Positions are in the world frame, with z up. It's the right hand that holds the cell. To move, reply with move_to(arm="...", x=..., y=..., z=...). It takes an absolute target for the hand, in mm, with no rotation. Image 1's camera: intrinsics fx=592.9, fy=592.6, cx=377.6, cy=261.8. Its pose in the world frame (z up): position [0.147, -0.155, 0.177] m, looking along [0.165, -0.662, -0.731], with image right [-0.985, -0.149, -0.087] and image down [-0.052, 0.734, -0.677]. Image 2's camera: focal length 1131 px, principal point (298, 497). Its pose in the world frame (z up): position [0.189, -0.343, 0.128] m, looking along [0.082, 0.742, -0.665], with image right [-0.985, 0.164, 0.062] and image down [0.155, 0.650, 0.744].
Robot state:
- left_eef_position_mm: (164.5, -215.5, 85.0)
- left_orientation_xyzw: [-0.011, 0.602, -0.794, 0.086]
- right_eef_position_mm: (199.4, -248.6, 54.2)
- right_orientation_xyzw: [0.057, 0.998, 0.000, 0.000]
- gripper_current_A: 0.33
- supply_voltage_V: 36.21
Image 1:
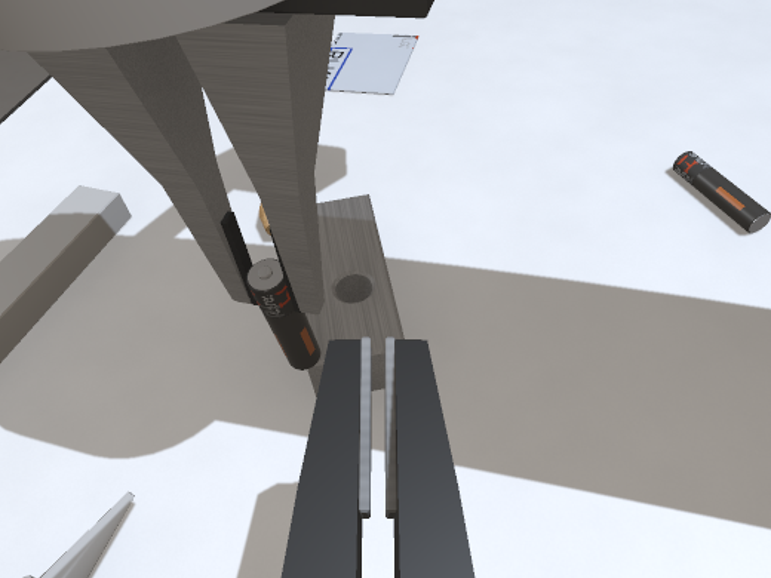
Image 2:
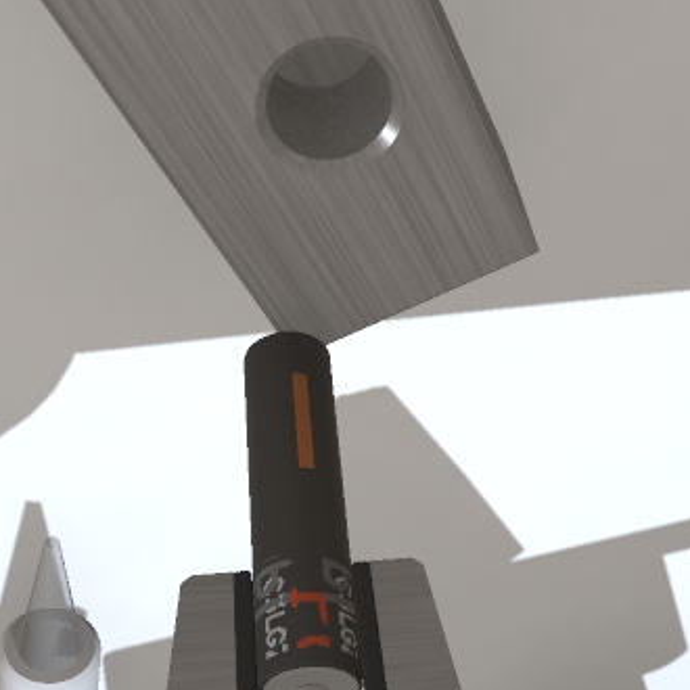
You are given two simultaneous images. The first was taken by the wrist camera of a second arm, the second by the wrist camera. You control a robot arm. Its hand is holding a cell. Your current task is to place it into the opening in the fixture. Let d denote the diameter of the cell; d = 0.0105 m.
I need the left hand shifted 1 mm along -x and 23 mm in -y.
move_to(arm="left", x=163.5, y=-238.5, z=85.0)
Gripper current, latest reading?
0.33 A
